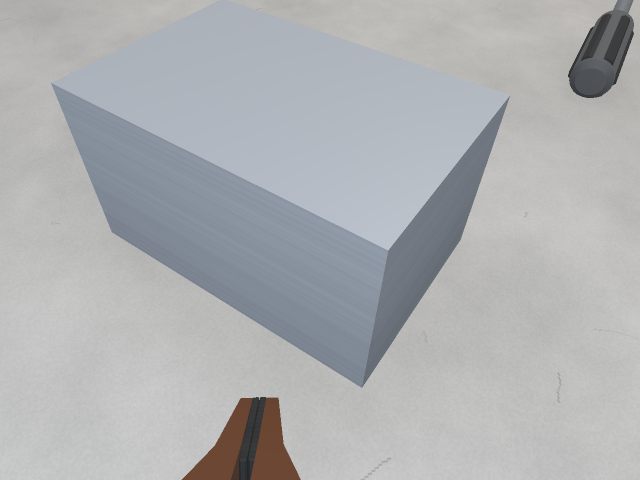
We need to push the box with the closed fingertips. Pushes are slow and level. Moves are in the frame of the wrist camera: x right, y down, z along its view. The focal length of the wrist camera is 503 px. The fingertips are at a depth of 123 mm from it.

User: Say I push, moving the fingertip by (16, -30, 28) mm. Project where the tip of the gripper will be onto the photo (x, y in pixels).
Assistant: (323, 289)

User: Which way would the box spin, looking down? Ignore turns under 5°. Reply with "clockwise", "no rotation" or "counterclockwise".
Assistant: counterclockwise
